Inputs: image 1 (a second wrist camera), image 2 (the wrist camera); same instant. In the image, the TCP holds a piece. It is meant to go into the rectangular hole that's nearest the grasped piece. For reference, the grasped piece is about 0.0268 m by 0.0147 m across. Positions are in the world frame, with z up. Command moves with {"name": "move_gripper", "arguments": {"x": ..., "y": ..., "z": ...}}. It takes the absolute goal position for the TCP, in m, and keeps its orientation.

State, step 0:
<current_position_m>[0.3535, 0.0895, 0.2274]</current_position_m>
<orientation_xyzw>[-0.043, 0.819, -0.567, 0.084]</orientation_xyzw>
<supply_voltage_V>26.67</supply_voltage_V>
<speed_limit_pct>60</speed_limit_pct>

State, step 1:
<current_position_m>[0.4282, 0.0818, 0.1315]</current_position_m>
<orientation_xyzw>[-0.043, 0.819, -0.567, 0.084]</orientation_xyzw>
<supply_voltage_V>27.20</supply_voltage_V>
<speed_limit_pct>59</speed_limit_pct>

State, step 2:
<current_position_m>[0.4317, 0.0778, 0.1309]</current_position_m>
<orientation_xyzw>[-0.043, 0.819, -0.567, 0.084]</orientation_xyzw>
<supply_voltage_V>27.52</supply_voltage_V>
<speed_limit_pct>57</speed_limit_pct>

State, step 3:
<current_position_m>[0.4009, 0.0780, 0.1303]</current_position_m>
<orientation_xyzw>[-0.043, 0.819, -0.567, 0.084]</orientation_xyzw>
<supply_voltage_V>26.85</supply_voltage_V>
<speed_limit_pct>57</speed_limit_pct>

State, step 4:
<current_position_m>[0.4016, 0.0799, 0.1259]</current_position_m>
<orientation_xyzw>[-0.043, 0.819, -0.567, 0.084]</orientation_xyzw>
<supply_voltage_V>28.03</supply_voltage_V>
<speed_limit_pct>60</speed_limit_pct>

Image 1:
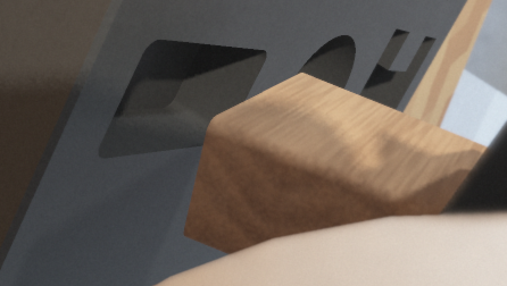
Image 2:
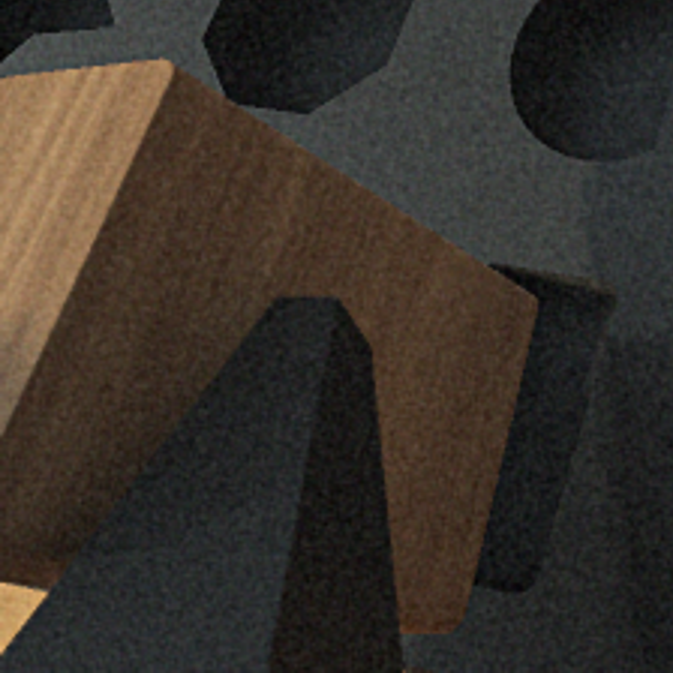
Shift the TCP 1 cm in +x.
{"name": "move_gripper", "arguments": {"x": 0.4116, "y": 0.0799, "z": 0.1259}}
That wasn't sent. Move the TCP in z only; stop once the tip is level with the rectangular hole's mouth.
{"name": "move_gripper", "arguments": {"x": 0.4016, "y": 0.0799, "z": 0.1146}}
